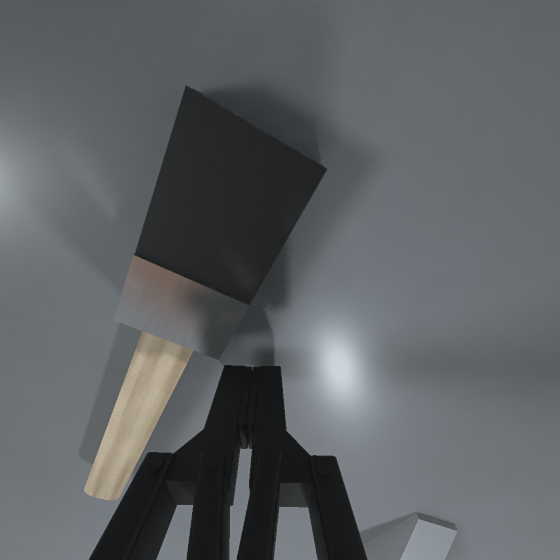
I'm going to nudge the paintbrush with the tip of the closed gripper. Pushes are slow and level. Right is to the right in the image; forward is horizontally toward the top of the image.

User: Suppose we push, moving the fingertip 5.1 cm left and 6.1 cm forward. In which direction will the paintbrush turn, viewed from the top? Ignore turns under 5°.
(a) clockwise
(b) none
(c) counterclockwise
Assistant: c

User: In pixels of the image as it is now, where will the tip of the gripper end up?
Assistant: (69, 228)

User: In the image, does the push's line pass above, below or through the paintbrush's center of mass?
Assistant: Above it

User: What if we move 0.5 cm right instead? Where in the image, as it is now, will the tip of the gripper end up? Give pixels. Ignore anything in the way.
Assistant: (265, 379)
